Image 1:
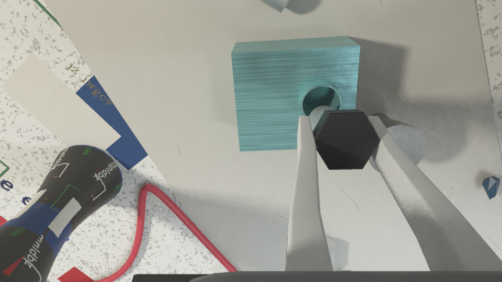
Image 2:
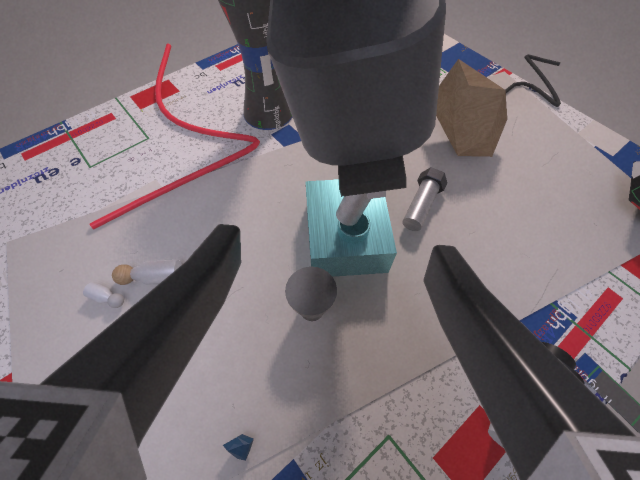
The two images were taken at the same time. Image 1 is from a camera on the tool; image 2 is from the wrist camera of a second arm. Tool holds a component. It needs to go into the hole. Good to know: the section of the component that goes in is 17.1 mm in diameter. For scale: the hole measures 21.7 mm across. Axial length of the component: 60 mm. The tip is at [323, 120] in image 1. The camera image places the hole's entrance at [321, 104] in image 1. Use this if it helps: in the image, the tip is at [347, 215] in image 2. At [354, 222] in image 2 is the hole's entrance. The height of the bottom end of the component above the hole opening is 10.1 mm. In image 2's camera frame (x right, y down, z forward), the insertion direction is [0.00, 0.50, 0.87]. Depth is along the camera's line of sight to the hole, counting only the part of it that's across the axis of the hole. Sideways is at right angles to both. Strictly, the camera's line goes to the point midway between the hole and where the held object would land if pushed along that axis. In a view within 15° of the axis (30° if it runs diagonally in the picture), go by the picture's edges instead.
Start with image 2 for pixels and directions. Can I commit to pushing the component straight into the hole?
Not yet. Swing the component's rear end 14.3° left and 4.9° towards the camera, pivoting on its tip. Move the component 5.9 mm right. Then slide it straight in.
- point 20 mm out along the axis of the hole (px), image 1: [327, 117]
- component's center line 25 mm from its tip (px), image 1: [331, 127]
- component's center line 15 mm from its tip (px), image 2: [354, 203]
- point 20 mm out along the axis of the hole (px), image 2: [356, 207]
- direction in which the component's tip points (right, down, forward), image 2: [-0.26, 0.51, 0.82]
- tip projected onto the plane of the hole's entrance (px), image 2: [346, 223]
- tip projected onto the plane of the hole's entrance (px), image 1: [320, 114]
